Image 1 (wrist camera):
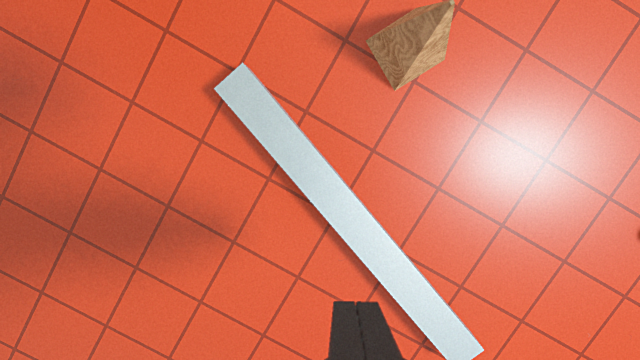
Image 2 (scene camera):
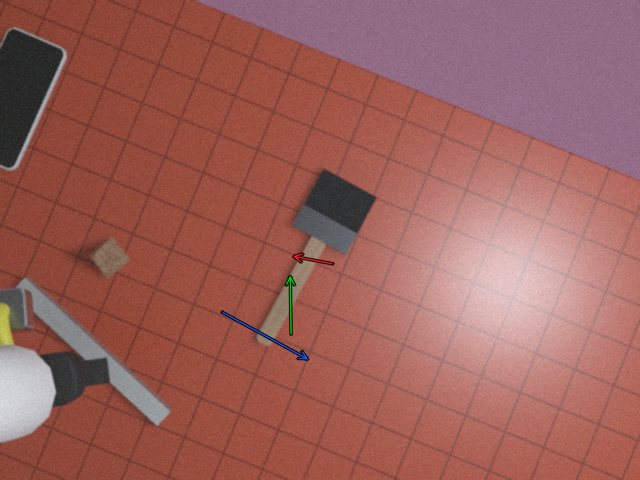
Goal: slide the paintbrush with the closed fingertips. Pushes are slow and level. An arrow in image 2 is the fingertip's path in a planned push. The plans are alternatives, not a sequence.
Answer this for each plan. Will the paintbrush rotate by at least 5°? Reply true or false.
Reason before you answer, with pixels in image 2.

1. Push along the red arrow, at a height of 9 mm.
Center of mass: (319, 240)
Path: (332, 263) to (294, 256)
Looking along the push, its line passes 22 mm left of the center of mass.
Pushing on the left turns it clockwise.
Answer: true

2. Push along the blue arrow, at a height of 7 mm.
Center of mass: (319, 240)
Path: (222, 312) to (307, 358)
Looking along the push, its line passes 119 mm right of the center of mass.
Pushing on the right turns it counterclockwise.
Answer: true
